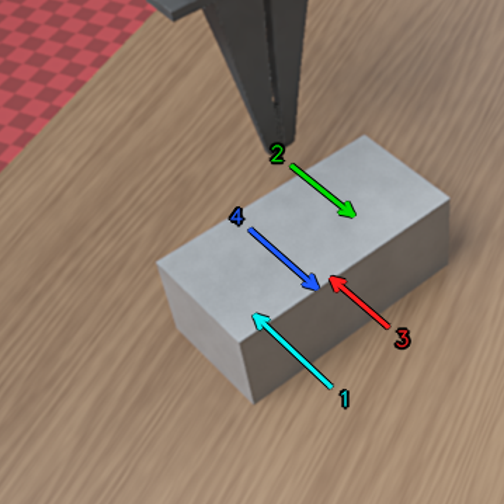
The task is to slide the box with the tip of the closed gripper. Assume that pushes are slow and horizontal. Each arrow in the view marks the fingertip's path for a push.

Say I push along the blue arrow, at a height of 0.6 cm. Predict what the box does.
It slides along with almost no turn.
